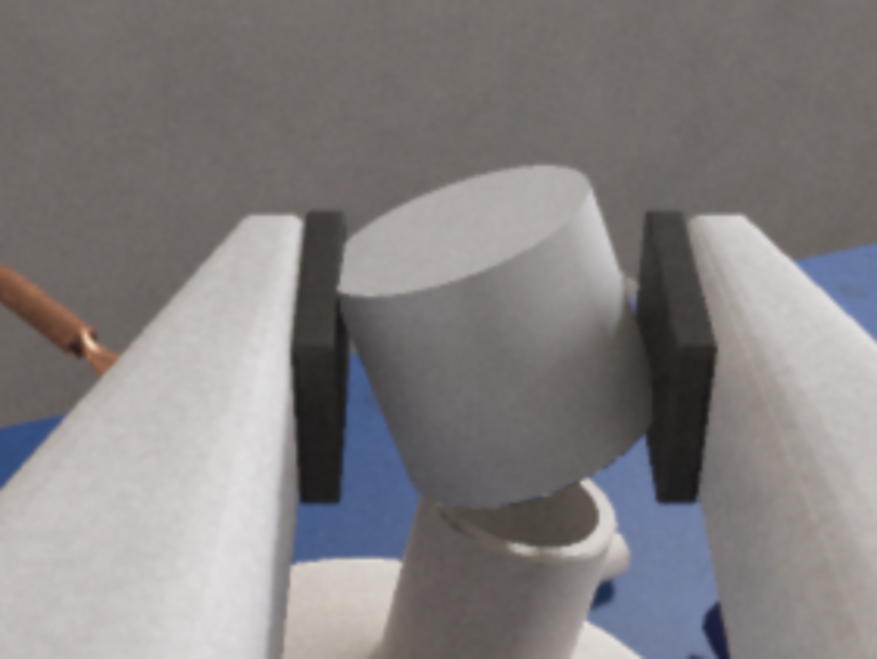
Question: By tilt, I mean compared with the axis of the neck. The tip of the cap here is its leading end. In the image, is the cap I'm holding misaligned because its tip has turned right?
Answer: Yes
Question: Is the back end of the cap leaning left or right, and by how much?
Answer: Left, 33°
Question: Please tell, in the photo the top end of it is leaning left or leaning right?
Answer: left
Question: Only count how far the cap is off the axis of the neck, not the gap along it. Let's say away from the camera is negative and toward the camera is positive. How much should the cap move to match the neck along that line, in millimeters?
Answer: -1.0 mm
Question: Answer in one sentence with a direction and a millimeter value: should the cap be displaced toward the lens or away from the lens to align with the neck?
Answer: It should be displaced 1.0 mm away from the lens.
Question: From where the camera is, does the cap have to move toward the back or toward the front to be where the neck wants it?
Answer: back
